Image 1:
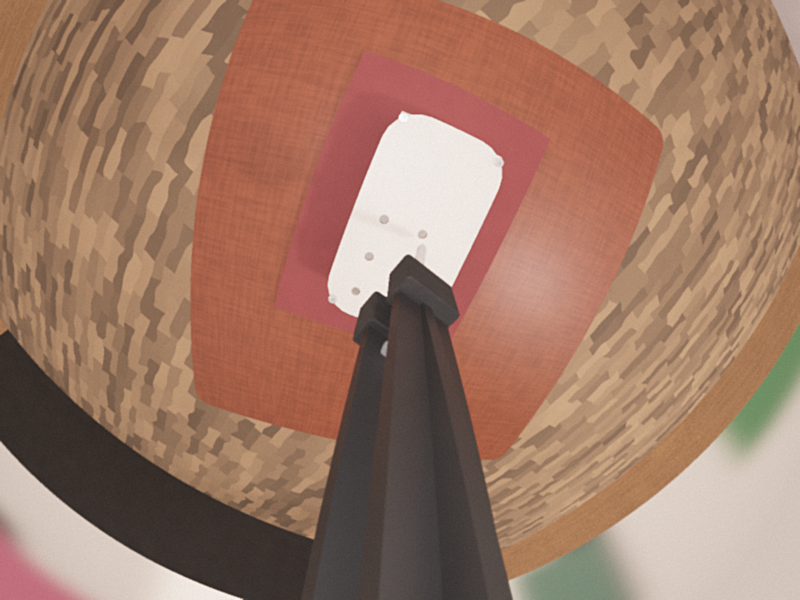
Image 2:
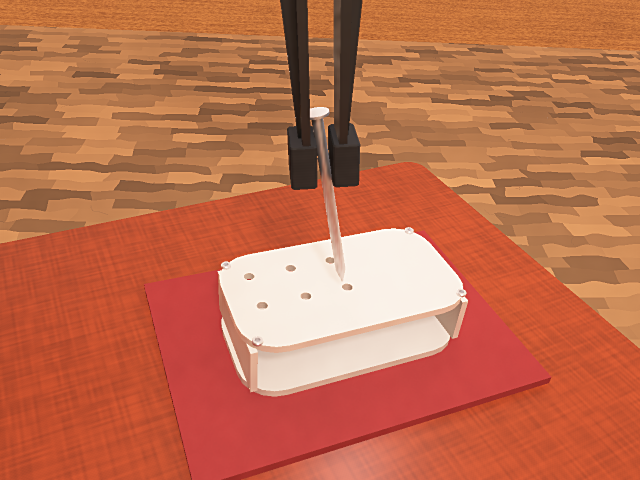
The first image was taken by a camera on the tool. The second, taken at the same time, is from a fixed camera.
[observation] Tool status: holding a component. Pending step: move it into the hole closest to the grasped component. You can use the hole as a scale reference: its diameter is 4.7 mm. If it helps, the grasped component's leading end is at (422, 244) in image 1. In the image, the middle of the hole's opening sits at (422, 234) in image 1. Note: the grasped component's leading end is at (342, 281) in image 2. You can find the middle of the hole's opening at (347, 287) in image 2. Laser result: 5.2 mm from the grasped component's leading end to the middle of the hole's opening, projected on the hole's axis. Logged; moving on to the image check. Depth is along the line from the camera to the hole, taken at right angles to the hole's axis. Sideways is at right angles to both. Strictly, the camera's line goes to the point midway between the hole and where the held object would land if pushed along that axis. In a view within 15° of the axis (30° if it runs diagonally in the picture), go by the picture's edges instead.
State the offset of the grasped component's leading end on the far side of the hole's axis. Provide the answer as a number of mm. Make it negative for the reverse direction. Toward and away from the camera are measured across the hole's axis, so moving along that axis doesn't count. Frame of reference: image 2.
-2.4

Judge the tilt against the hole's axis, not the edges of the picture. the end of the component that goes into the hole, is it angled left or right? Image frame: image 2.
right

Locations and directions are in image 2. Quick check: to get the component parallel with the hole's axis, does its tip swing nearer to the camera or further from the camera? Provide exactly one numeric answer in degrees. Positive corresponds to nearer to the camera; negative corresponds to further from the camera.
-2

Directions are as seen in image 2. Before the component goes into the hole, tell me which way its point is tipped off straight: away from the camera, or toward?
Toward

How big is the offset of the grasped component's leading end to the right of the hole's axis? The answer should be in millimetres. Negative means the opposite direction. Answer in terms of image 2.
-2.5

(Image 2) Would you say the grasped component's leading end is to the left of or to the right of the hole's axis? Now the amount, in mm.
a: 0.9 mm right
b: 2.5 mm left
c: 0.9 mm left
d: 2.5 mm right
b
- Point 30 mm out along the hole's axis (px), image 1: (432, 251)
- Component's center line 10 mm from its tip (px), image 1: (421, 252)
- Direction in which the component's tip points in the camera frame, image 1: [0.14, -0.50, 0.85]
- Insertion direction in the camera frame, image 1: [-0.05, -0.41, 0.91]
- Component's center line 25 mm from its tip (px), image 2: (335, 233)
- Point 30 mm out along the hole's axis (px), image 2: (354, 233)
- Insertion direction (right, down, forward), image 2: [-0.07, 0.80, 0.60]
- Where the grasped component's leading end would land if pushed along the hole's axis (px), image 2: (341, 289)
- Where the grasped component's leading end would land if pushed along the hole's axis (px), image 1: (421, 241)
